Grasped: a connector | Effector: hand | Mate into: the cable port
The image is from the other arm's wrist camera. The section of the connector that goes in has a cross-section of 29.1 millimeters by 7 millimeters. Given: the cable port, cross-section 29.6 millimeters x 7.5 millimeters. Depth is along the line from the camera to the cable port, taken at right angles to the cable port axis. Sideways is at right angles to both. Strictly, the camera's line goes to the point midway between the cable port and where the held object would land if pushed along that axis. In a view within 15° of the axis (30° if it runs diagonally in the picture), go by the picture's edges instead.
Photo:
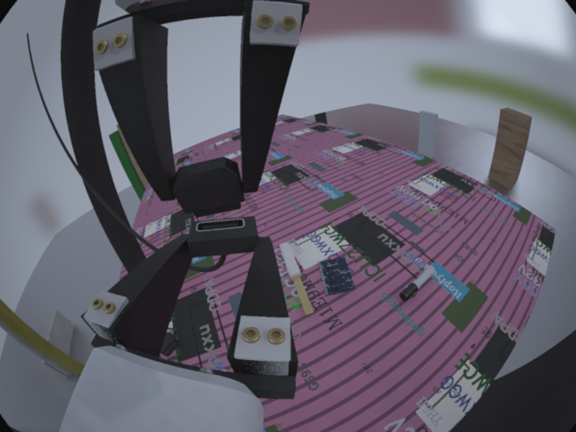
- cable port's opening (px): (220, 224)
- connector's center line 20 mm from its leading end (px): (208, 185)
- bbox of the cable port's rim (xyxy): [197, 219, 243, 230]
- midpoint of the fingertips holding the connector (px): (209, 191)
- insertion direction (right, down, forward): [-0.07, 0.79, 0.61]
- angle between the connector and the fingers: 15°
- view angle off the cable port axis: 52°
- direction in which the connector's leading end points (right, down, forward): [0.01, 0.59, 0.81]
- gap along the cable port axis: 11.9 mm
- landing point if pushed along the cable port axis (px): (220, 224)
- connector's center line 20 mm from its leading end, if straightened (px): (213, 179)
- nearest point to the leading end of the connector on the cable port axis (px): (217, 209)

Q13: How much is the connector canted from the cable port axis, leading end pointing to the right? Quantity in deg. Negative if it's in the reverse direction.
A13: 10

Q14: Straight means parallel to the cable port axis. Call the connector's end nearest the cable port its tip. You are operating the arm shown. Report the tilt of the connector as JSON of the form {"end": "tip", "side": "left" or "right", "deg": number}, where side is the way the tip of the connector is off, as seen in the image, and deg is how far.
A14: {"end": "tip", "side": "right", "deg": 10}

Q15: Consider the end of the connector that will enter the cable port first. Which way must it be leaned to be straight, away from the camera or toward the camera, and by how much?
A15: Toward the camera, 13°

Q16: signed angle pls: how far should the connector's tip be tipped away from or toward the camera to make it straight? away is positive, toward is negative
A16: -13°

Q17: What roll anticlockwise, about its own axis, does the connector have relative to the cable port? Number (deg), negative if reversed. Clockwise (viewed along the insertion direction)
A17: 0
